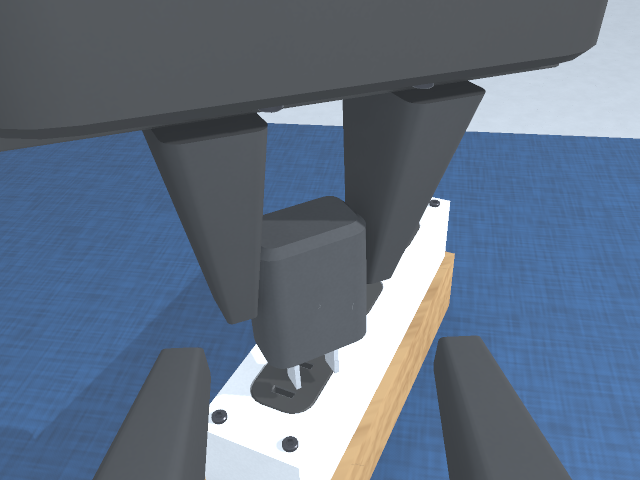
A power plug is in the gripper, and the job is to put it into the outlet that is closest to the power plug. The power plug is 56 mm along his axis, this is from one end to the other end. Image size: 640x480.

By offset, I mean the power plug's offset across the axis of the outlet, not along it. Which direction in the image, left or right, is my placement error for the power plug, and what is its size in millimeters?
Right, 6.4 mm
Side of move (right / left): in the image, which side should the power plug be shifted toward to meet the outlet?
Left
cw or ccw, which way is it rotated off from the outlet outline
cw
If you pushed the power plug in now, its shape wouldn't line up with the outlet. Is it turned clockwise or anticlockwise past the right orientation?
It's turned clockwise past it.
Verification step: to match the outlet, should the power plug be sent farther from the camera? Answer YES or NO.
YES
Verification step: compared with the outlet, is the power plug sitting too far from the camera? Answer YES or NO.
NO
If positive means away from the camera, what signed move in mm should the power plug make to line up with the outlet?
+3.8 mm
